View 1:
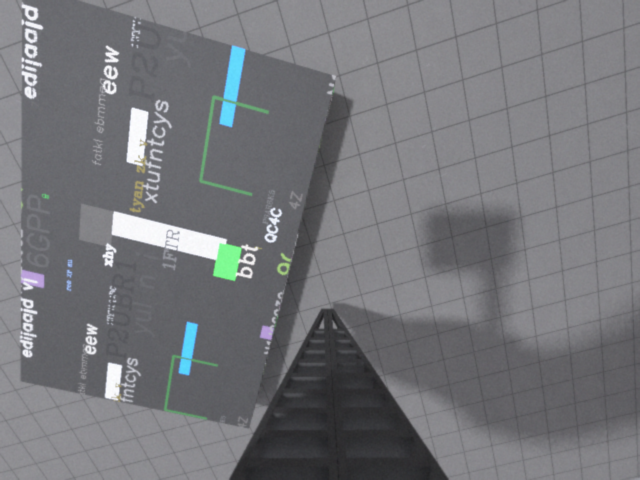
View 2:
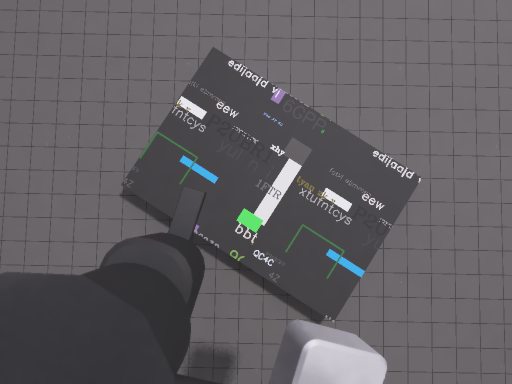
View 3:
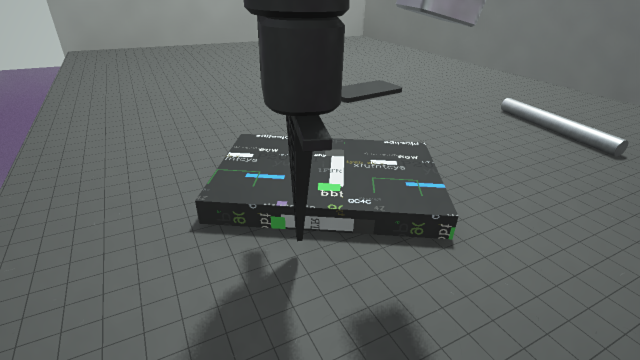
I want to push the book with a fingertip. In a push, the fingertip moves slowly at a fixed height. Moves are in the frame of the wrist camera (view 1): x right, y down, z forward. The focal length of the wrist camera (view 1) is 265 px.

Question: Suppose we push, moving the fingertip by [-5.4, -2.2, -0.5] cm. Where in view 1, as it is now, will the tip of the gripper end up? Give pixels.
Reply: [238, 276]

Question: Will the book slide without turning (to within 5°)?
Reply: Yes

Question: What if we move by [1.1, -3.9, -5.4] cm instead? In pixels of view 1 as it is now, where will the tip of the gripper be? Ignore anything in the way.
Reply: [356, 253]
